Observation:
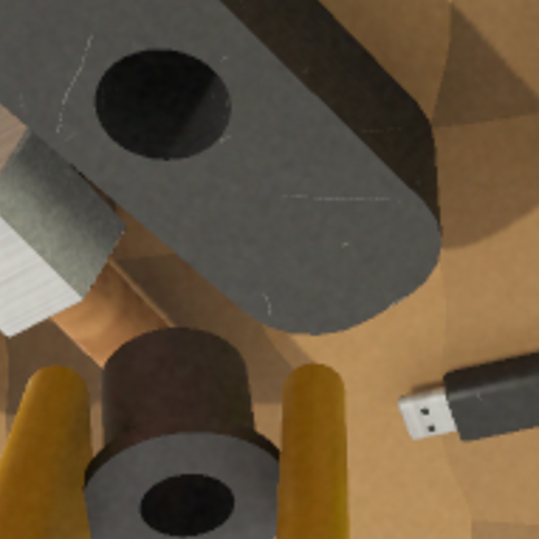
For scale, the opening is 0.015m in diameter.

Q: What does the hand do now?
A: Swing the grasped spacer's rear end 7° to the left, pivoting on its leading end. Shift the grasped spacer 3.2 mm to the left and 3.6 mm toward the viewer. Then slide it straight in.
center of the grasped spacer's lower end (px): (173,381)
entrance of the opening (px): (163,106)
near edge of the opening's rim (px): (166,49)
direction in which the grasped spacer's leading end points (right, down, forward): [-0.12, -0.75, 0.65]
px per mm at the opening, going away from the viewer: 7.4
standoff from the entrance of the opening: 38.7 mm
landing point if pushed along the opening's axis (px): (190,135)
